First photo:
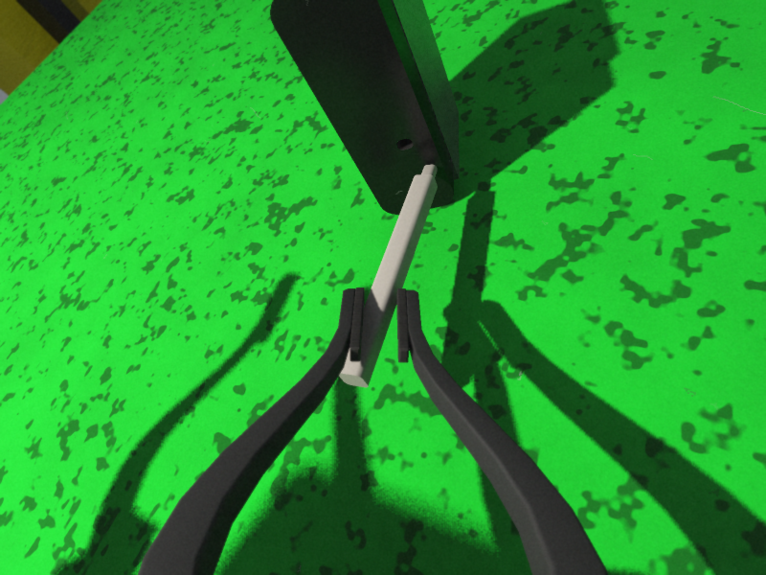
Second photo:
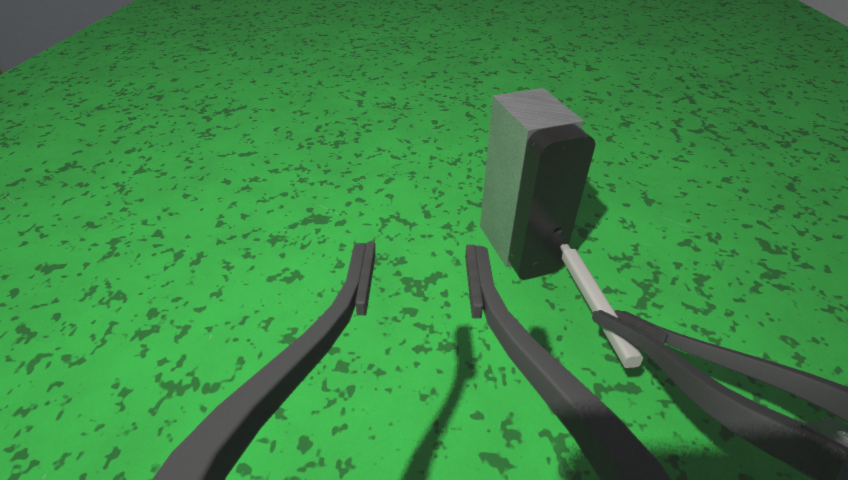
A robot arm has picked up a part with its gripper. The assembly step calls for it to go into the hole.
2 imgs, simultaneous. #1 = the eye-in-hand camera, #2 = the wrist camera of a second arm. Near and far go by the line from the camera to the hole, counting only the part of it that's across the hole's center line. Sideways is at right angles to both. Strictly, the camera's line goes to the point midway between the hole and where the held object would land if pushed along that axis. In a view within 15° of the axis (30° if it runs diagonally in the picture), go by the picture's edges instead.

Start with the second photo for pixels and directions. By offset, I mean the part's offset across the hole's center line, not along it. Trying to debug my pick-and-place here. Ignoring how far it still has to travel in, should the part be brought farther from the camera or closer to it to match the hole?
Closer
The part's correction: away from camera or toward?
Toward the camera.
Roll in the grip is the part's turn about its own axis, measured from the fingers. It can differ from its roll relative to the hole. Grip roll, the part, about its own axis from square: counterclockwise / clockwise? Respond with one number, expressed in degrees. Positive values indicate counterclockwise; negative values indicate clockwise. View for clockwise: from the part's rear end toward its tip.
+21
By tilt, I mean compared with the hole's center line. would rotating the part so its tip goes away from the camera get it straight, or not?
no
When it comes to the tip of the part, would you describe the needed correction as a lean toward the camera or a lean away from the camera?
Toward
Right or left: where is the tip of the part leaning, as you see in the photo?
right
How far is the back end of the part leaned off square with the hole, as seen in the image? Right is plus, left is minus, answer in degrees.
-5°
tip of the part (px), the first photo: (430,168)
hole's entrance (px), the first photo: (404,144)
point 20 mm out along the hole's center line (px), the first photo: (401,188)
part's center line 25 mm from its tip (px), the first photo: (411,220)
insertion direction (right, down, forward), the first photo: [0.08, -0.85, 0.52]
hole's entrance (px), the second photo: (558,230)
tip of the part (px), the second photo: (564,246)
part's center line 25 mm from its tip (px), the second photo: (581,275)
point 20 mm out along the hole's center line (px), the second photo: (578,255)
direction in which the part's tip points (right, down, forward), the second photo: [-0.10, -0.58, 0.81]
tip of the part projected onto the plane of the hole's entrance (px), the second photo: (562,244)
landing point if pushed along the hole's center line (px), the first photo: (430,165)
